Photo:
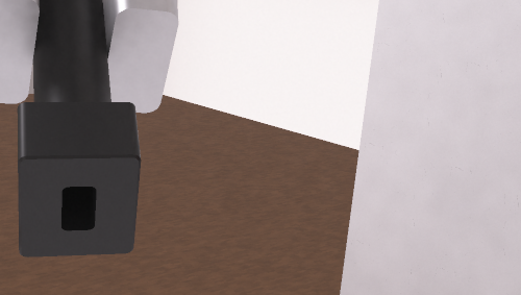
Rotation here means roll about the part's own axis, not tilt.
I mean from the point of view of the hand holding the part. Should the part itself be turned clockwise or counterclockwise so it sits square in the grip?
counterclockwise
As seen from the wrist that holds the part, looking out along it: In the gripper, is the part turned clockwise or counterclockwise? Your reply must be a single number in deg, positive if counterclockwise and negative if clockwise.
-5.7
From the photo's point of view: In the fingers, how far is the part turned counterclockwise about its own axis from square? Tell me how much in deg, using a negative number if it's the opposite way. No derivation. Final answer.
+5.7
